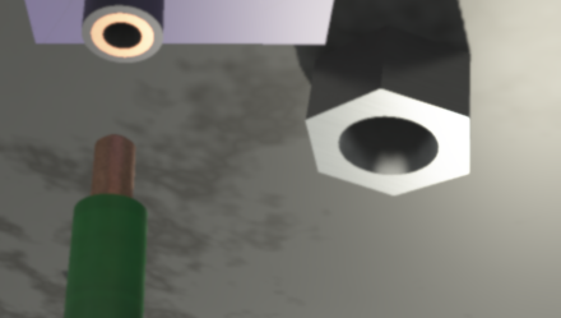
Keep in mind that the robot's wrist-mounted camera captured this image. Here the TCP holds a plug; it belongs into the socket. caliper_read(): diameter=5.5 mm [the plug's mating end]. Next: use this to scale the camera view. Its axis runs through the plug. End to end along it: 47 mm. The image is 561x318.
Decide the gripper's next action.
It's lined up and straight, so slide it straight in.
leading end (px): (115, 142)
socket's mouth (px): (122, 35)
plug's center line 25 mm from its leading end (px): (104, 314)
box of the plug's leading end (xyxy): [101, 134, 129, 150]
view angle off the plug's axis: 54.8°
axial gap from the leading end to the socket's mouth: 19 mm
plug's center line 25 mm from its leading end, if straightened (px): (103, 314)
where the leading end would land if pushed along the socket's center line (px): (122, 34)
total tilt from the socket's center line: 0.1°
